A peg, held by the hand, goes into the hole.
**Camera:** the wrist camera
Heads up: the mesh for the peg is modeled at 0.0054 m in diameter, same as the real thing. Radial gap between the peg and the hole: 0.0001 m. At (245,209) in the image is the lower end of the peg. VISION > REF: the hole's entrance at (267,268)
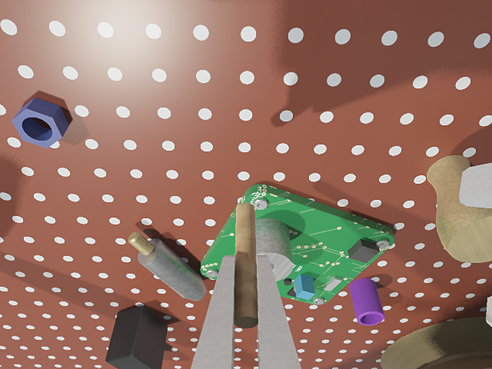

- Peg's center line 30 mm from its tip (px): (246,304)
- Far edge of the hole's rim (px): (267,272)
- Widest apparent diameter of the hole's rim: 15 px
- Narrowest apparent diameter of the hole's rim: 9 px
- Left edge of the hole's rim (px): (259,268)
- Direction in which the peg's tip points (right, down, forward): [-0.01, -0.68, 0.73]
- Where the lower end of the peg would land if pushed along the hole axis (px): (245,187)
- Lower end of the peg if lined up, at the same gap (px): (268,289)

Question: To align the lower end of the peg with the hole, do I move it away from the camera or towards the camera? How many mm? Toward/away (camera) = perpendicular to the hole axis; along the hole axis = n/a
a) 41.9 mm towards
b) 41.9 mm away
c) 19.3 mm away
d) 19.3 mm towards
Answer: b

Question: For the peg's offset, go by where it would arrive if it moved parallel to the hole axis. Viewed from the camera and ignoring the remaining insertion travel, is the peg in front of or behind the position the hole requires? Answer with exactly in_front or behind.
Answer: in_front
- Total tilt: 0 deg
